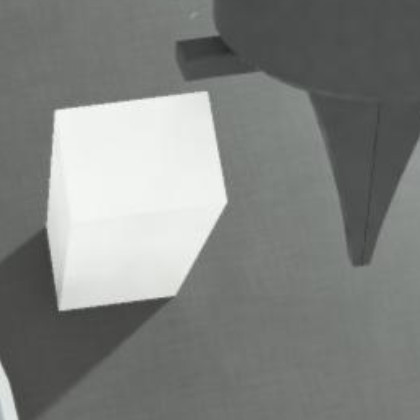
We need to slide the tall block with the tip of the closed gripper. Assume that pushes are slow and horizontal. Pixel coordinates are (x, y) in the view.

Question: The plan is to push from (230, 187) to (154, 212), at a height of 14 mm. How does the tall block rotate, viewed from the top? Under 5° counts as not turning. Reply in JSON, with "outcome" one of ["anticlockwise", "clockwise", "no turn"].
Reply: {"outcome": "anticlockwise"}
